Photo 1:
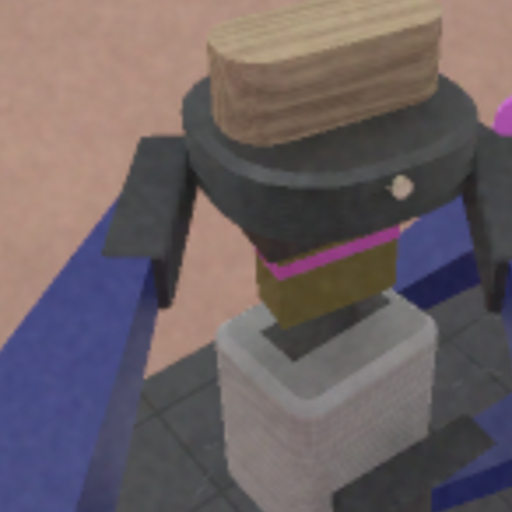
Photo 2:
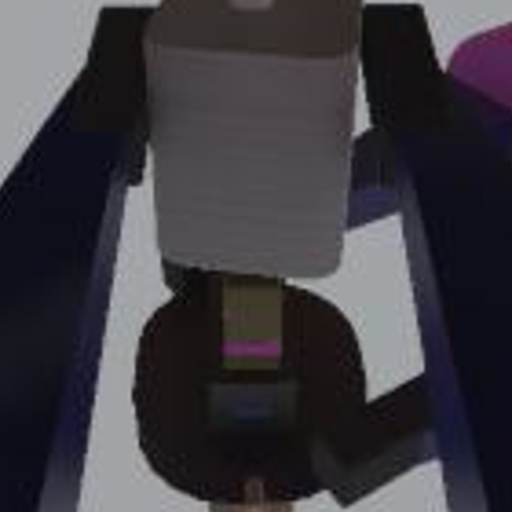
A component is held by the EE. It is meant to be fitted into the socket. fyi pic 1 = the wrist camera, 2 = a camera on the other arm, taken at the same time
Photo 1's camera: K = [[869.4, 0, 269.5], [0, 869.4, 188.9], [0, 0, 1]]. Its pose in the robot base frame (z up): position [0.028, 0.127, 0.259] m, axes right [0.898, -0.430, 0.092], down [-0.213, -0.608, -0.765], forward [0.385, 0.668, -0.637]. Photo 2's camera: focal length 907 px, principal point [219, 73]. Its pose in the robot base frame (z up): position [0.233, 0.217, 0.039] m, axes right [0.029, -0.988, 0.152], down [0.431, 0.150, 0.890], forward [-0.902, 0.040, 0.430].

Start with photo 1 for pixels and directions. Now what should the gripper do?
Roll the component 11° counterclockwise, as seen from its tail end. Then push it straight in.

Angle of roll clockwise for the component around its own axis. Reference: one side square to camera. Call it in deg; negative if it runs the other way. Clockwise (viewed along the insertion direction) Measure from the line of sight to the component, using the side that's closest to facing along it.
-30

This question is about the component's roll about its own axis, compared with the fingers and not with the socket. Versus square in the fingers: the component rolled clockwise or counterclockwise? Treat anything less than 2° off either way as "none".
Counterclockwise

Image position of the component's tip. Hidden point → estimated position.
[327, 294]

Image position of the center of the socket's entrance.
[327, 316]

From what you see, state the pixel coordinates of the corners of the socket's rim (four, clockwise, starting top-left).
[259, 332], [357, 275], [393, 301], [293, 362]

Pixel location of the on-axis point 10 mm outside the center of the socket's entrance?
[327, 277]

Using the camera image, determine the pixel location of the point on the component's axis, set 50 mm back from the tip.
[327, 60]

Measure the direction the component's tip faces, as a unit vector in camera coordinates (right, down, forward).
[0.04, 0.82, 0.57]

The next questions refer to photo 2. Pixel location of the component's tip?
[250, 240]

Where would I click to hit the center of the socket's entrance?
[250, 214]

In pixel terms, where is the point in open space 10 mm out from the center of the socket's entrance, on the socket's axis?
[249, 258]

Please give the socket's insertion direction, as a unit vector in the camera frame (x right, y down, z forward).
[-0.01, -0.87, -0.50]

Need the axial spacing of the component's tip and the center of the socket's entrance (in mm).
5.9 mm

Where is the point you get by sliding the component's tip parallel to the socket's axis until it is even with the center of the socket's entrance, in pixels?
[250, 214]

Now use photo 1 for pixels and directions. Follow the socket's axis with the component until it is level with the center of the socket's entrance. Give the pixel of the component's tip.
[327, 316]
